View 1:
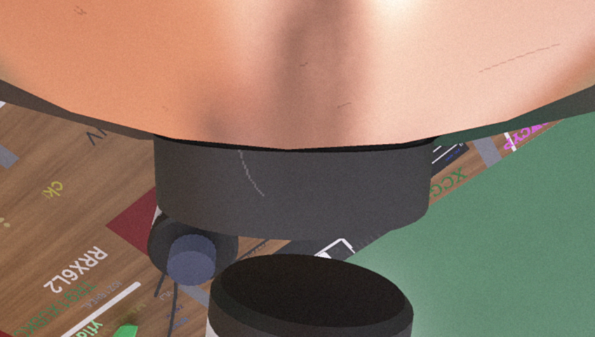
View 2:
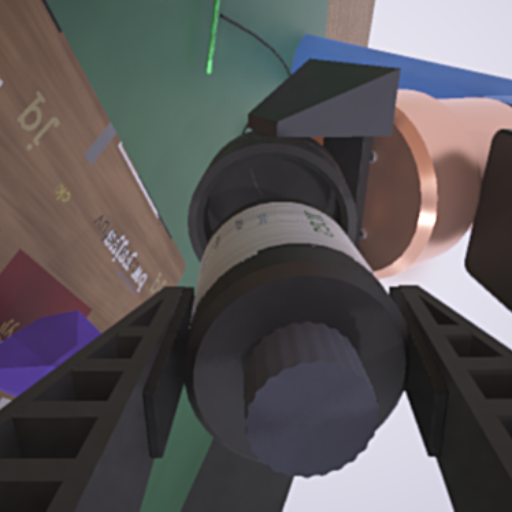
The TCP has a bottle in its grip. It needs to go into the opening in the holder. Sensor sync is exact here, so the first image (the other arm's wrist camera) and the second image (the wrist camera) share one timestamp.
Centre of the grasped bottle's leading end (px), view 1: (312, 282)
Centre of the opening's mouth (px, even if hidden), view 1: (292, 192)
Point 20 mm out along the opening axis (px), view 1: (290, 277)
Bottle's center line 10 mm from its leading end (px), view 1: (307, 325)
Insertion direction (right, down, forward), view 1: [0.02, -0.98, -0.19]
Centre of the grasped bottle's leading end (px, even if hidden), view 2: (276, 268)
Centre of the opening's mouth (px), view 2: (272, 226)
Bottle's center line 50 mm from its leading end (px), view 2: (302, 375)
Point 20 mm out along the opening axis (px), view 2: (270, 252)
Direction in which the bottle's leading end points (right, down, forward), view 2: [-0.11, -0.22, 0.97]
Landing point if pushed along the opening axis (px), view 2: (277, 240)
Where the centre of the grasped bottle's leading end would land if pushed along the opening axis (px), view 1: (315, 195)
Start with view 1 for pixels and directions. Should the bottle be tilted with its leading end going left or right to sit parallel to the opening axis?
Left
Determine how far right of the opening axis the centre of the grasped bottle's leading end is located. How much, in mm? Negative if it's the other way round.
5
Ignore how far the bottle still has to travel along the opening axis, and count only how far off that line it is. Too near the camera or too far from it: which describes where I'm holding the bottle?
Too near the camera.
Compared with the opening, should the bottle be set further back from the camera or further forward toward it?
Further back
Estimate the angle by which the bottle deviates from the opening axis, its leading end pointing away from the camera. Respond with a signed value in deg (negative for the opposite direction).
6.0
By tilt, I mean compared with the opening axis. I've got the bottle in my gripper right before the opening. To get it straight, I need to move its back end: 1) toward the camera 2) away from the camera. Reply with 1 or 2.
2
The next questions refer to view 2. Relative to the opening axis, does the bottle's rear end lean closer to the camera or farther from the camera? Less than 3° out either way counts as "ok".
Closer
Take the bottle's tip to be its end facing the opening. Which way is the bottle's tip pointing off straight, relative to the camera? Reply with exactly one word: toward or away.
away
